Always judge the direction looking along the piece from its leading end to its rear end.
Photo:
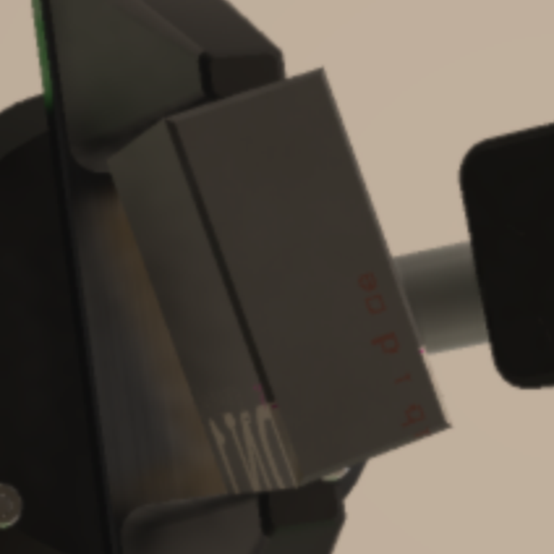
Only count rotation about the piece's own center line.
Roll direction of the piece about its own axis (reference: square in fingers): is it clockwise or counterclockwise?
Counterclockwise

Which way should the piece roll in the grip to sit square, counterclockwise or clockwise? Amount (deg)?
13° clockwise
